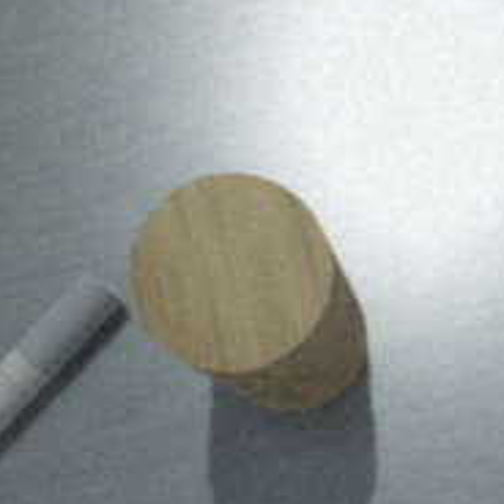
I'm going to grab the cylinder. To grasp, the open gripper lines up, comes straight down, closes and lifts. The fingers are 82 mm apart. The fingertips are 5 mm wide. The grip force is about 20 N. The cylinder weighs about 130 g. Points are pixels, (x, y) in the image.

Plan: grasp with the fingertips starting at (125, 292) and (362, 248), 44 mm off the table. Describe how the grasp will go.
It's held firmly, and lifts cleanly.
